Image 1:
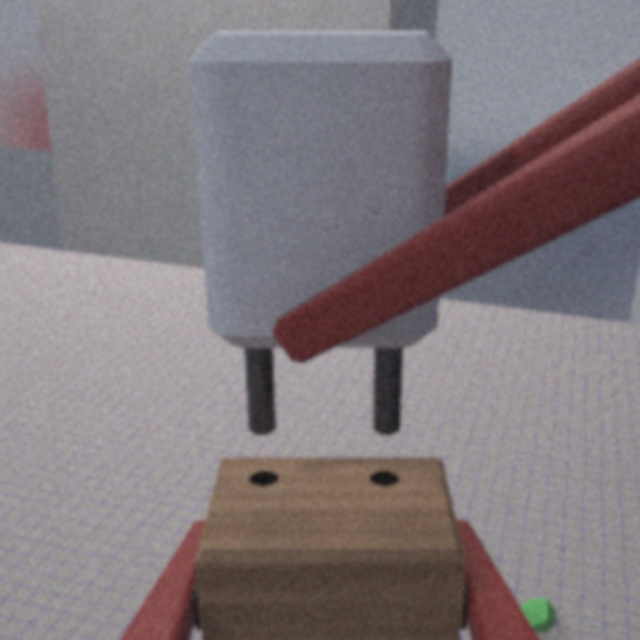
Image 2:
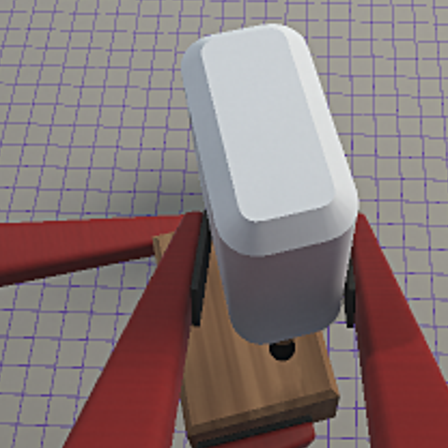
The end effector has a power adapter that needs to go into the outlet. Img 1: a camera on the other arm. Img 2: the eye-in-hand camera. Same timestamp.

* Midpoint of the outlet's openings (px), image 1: (324, 478)
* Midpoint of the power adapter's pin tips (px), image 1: (324, 430)
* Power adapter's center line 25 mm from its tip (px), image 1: (323, 274)
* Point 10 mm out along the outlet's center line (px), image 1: (323, 422)
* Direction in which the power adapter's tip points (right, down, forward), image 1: [0.00, 0.91, 0.41]
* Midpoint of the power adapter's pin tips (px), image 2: (269, 280)
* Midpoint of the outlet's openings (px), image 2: (269, 296)
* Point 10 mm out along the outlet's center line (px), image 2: (268, 277)
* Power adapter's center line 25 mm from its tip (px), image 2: (267, 222)
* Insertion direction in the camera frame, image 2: [0.01, 0.59, 0.81]
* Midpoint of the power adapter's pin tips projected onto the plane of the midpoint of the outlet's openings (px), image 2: (269, 297)
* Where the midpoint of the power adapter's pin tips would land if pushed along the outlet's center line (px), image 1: (324, 478)

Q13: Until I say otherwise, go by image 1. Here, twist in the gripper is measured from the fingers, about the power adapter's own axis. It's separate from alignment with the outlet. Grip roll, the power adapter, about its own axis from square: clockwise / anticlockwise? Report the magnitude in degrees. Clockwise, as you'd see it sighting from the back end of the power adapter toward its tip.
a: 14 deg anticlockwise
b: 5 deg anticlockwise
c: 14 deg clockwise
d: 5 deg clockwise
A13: a
